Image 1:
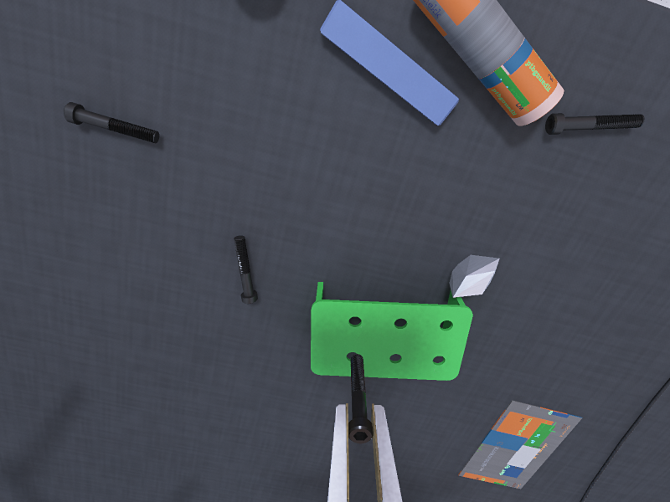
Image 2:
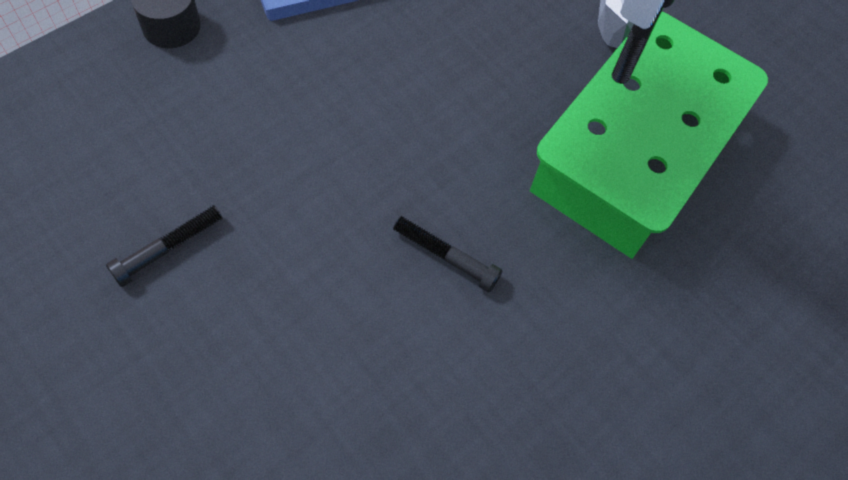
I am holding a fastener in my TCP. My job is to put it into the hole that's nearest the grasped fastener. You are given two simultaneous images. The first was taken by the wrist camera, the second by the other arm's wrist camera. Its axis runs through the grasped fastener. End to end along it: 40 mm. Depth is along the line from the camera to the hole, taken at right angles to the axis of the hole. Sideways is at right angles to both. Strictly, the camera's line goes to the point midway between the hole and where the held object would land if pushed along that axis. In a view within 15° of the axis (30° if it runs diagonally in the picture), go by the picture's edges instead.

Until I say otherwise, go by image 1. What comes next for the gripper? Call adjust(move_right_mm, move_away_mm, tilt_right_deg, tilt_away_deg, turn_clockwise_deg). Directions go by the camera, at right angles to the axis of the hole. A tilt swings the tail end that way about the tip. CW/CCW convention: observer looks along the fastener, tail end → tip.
adjust(0.0, 0.0, 0, 0, 0)
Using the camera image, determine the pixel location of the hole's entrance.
[355, 321]
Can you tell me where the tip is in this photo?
[356, 358]
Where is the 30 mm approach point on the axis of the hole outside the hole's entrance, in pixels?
[357, 362]
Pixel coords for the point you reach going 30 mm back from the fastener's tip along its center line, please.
[359, 413]
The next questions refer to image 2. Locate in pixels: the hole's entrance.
[597, 126]
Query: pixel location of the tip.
[620, 76]
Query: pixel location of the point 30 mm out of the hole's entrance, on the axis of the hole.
[622, 71]
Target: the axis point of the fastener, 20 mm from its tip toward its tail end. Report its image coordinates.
[640, 33]
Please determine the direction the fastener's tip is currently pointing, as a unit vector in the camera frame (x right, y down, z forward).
[-0.07, 0.44, 0.90]
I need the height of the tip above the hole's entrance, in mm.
28 mm
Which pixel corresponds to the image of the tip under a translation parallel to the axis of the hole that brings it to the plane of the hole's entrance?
[597, 126]
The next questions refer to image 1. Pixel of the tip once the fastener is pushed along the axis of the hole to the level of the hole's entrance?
[355, 321]
